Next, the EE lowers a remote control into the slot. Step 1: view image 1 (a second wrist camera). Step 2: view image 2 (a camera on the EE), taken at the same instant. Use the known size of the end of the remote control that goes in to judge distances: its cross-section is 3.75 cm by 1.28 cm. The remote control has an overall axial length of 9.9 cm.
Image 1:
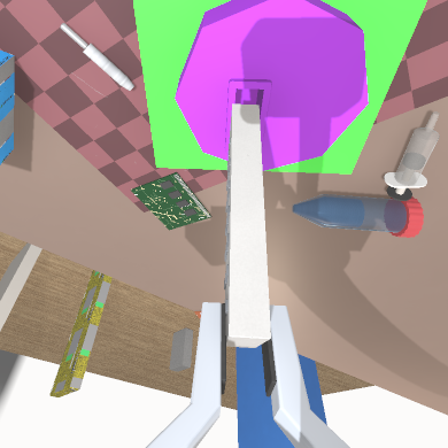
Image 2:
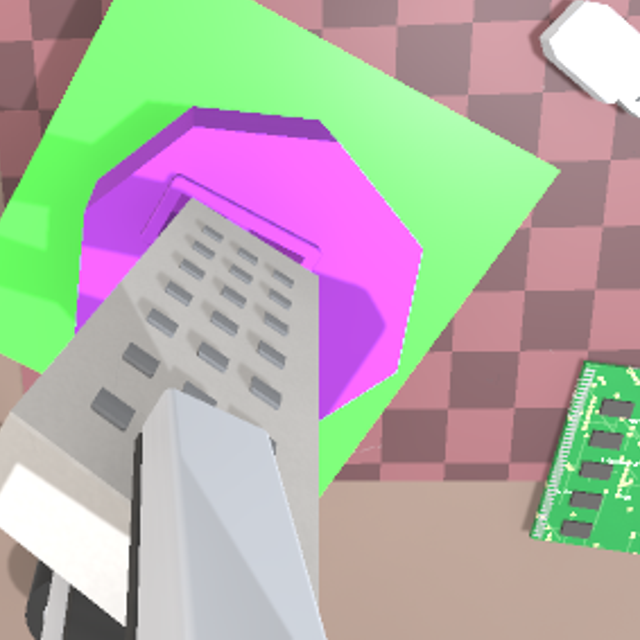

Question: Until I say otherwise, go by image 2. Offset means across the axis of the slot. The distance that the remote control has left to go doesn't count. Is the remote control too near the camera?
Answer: Yes
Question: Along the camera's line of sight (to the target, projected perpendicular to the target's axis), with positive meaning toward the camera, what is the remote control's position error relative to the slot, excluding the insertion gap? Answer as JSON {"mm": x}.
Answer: {"mm": 1.7}
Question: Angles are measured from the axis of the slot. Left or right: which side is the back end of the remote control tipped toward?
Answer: Left
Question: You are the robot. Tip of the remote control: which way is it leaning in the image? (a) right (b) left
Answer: a
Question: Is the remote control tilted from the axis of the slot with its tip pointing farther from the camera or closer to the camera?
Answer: farther
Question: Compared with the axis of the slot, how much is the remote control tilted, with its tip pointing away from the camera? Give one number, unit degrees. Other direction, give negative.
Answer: 10
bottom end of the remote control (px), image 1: (242, 129)
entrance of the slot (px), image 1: (246, 121)
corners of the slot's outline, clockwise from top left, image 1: (236, 88), (264, 89), (255, 149), (231, 148)
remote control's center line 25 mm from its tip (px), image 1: (242, 169)
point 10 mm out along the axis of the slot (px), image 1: (247, 131)
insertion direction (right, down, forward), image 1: [0.04, -0.67, 0.74]
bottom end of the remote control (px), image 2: (241, 255)
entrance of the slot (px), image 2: (231, 246)
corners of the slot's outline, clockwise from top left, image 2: (182, 193), (305, 257), (278, 298), (157, 235)
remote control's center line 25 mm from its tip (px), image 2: (228, 292)
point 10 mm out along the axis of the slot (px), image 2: (234, 263)
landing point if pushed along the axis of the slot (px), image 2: (238, 239)
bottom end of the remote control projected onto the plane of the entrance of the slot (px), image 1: (241, 120)
